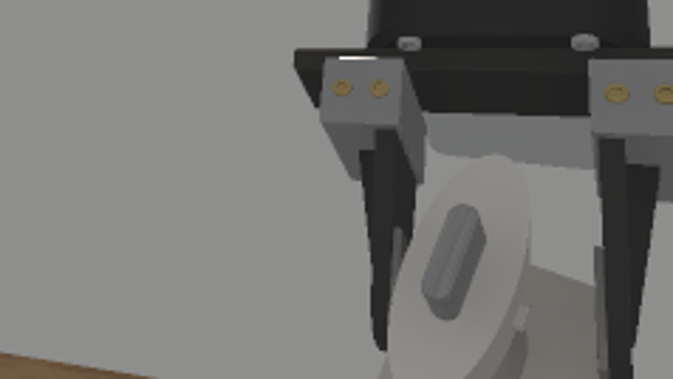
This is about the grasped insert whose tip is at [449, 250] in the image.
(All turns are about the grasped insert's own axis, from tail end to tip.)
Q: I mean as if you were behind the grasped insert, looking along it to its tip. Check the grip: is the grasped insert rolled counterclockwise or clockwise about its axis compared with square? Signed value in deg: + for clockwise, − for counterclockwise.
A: -16
